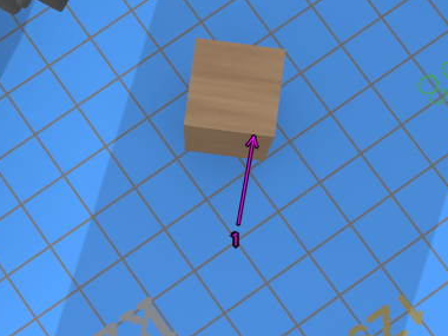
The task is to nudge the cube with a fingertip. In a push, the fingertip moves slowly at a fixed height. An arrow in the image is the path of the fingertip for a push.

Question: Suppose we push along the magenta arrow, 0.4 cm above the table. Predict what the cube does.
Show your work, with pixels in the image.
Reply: The push goes from (238, 224) to (253, 136).
In the image, it goes mostly up.
The center of mass is at (232, 102). Projected to the push's height, it's at (230, 111).
The push's line passes right of the center of mass.
Pushing up, right of the center of mass, turns it counterclockwise.
Answer: It slides, and turns counterclockwise by about 20° (seen from above).
